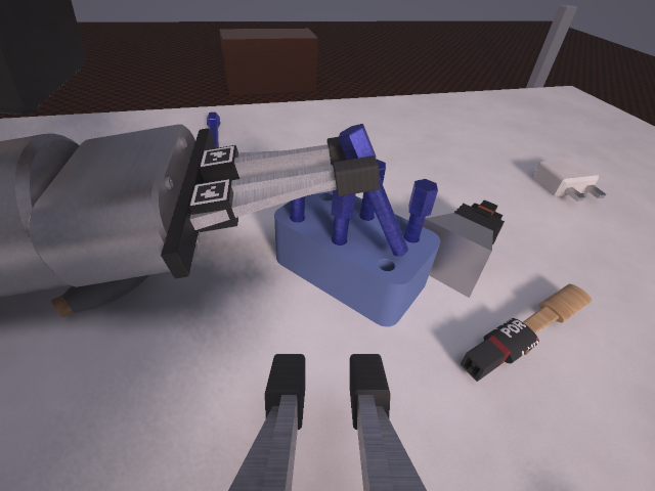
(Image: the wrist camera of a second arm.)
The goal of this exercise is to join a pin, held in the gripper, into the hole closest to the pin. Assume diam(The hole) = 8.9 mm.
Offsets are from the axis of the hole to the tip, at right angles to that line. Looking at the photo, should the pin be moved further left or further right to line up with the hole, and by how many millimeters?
Further left, 6.0 mm
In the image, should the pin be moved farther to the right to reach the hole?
No
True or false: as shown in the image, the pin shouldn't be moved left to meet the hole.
False
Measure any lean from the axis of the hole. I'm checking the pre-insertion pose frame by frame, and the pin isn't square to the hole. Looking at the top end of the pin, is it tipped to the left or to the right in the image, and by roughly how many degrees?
To the left, about 29.9°
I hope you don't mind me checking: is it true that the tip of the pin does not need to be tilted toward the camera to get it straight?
Yes
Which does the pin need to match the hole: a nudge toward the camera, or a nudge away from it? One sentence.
It needs a nudge toward the camera.
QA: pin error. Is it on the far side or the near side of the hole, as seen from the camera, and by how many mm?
Far side, 4.1 mm
